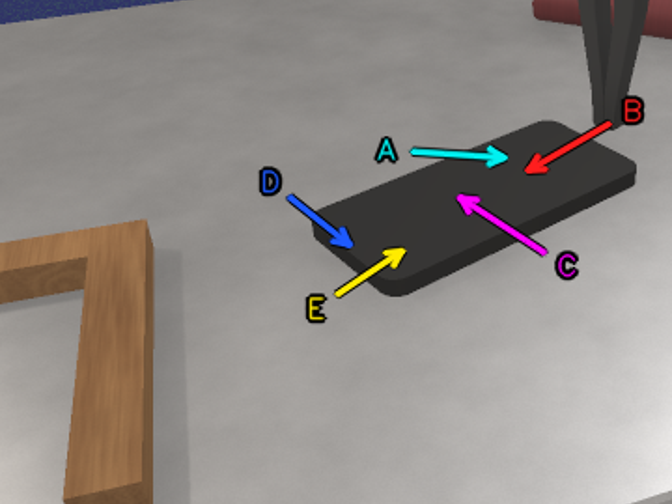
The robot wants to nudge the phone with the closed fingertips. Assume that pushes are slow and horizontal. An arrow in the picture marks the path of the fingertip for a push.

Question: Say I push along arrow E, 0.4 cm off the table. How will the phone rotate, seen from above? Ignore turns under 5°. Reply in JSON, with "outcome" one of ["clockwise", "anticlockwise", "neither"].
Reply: {"outcome": "neither"}
